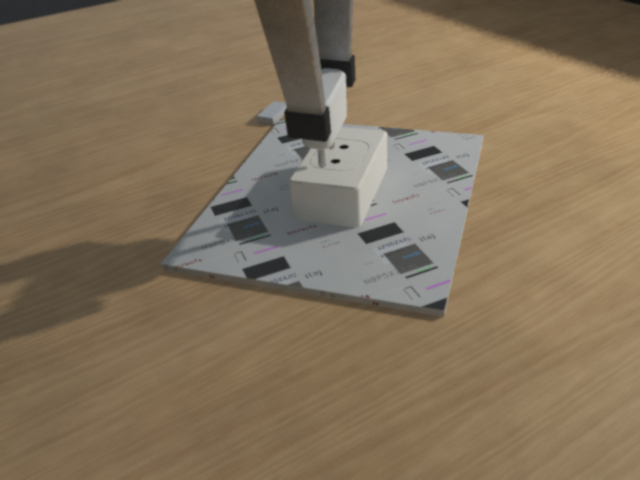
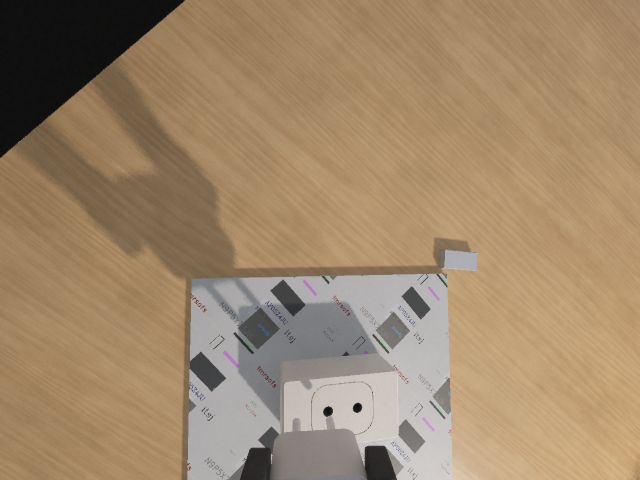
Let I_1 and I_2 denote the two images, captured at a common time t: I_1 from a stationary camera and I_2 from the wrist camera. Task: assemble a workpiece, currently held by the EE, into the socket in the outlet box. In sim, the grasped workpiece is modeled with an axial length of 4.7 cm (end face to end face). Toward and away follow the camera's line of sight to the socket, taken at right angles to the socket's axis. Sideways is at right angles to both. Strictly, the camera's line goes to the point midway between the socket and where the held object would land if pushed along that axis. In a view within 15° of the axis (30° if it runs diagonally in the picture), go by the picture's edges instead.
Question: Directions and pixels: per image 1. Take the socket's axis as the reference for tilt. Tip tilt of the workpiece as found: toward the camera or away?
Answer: As found, the tip is tilted 7° away from the camera.
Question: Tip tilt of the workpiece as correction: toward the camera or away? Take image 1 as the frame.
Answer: As correction, the tip should be tilted 7° toward the camera.
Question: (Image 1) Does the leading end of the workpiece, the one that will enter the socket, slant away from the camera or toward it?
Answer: away
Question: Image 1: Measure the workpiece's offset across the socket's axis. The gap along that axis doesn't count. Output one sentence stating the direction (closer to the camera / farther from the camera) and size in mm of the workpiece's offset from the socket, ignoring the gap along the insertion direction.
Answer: The workpiece is 18.7 mm closer to the camera.
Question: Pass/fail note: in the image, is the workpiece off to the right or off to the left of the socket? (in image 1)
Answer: Off to the left
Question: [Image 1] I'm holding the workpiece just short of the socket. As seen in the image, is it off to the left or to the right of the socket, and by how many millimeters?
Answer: To the left, 8.0 mm
